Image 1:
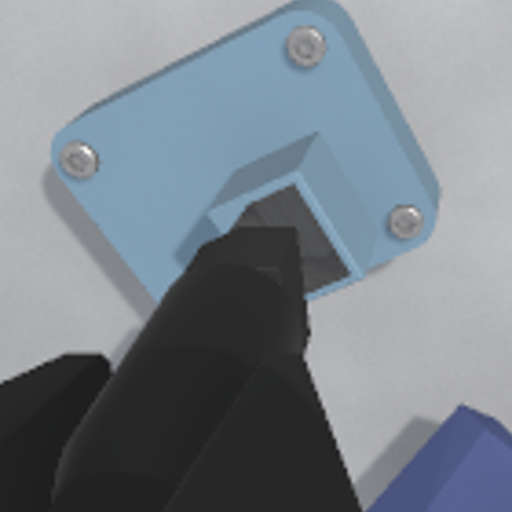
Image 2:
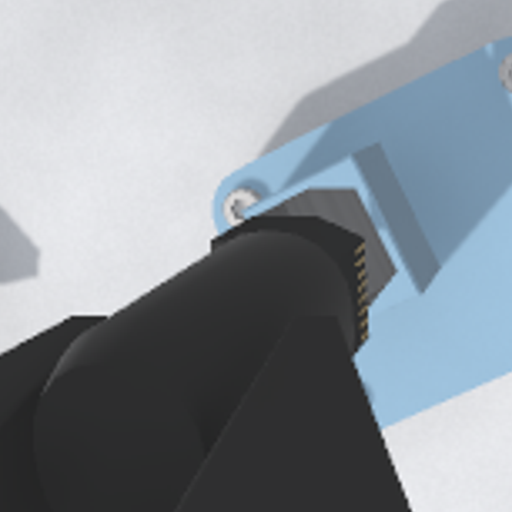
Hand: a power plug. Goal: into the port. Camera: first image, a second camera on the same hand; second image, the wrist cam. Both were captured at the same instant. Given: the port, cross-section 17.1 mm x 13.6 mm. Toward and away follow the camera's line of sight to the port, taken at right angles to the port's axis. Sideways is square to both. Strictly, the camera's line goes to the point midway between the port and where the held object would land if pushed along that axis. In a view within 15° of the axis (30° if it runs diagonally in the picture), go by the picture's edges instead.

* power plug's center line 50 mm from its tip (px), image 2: [137, 447]
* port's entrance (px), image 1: [286, 247]
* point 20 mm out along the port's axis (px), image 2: [289, 284]
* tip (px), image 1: [256, 282]
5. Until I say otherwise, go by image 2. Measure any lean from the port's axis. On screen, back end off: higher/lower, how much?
Lower, 2°
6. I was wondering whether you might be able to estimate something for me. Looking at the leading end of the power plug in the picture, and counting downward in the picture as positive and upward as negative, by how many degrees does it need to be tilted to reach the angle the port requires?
+2°
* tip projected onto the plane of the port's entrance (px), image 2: [337, 263]
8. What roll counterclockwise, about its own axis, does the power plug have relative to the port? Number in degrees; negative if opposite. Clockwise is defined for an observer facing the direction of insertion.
-25
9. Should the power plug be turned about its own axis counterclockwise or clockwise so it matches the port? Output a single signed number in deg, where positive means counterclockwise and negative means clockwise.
25
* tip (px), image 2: [310, 287]
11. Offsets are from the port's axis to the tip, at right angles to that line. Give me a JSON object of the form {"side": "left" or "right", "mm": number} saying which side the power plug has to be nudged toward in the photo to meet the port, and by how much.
{"side": "left", "mm": 1.0}
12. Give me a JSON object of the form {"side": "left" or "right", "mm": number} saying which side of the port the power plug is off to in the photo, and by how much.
{"side": "right", "mm": 1.0}
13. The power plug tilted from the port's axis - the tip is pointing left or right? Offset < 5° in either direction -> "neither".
neither
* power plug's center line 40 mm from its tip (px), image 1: [176, 451]
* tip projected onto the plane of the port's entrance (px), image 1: [278, 238]
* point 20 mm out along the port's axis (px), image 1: [255, 311]
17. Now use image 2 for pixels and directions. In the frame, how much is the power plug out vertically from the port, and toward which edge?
1.5 mm, toward the bottom edge
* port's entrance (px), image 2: [330, 252]
